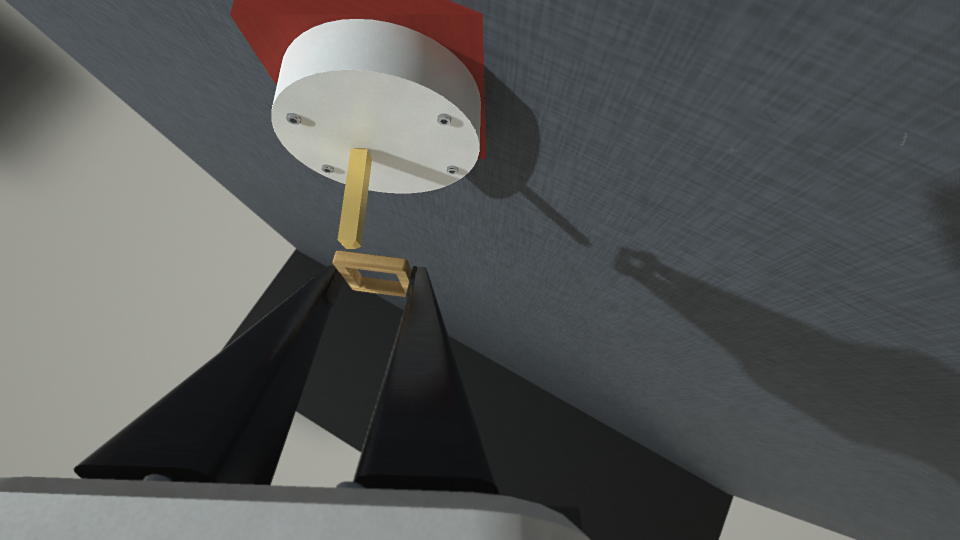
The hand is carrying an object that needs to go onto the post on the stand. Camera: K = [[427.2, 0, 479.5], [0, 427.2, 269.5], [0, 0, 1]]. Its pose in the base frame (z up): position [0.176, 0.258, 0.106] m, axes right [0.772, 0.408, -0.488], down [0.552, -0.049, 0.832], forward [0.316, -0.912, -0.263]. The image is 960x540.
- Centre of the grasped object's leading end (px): (379, 269)
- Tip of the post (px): (349, 247)
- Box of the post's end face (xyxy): [342, 245, 355, 249]
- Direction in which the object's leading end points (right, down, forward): [0.15, -0.90, 0.42]
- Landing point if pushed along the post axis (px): (383, 239)

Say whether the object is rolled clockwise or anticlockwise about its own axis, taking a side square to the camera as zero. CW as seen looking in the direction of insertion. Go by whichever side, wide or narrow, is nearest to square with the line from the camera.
Anticlockwise

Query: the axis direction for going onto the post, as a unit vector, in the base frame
[-0.40, -0.23, -0.89]

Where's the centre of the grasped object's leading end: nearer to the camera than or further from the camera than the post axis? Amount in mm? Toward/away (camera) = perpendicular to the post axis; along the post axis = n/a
Nearer, 12.7 mm

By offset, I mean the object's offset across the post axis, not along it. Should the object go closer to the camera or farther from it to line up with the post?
Farther

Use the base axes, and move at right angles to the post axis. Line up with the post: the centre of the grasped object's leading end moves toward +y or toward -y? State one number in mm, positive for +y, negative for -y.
-14.0

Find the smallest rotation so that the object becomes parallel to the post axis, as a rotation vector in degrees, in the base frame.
[2, 9, -3]

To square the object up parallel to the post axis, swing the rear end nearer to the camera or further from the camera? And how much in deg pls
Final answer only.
Further, 4°

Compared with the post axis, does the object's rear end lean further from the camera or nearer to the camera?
Nearer

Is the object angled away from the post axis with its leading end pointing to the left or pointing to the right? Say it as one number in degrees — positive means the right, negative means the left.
8

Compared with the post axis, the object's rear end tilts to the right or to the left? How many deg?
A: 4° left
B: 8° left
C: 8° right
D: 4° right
B
